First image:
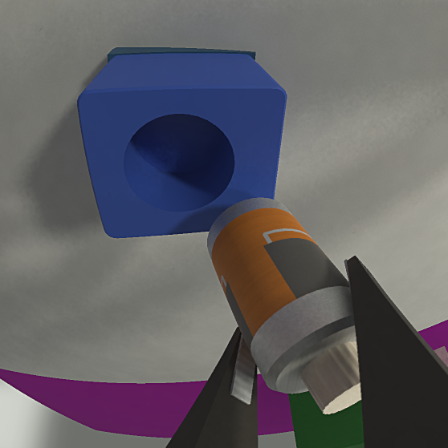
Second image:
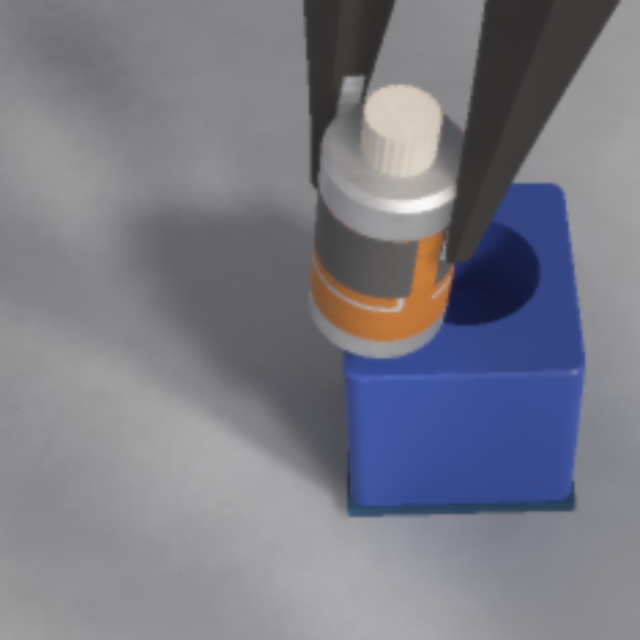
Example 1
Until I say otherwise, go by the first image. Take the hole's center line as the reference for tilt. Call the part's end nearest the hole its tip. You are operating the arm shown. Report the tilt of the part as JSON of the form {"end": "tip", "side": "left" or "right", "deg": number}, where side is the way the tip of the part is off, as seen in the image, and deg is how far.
{"end": "tip", "side": "left", "deg": 7}
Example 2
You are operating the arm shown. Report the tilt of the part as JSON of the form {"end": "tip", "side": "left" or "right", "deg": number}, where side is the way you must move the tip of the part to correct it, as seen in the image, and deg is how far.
{"end": "tip", "side": "right", "deg": 7}
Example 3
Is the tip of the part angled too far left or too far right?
Too far left
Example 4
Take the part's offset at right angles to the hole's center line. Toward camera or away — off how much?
29.1 mm away from the camera.
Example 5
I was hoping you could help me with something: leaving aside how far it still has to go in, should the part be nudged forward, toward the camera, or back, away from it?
forward
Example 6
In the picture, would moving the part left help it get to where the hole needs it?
Yes
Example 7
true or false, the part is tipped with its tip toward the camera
false
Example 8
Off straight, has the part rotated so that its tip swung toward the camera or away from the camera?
Away from the camera
